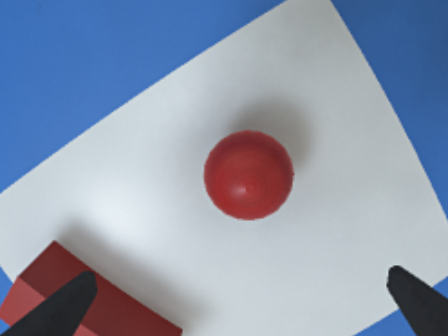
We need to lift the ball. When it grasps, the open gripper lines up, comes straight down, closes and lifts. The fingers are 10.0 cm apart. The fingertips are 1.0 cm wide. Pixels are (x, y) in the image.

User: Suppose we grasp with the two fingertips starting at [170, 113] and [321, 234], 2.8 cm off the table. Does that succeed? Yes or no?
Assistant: Yes
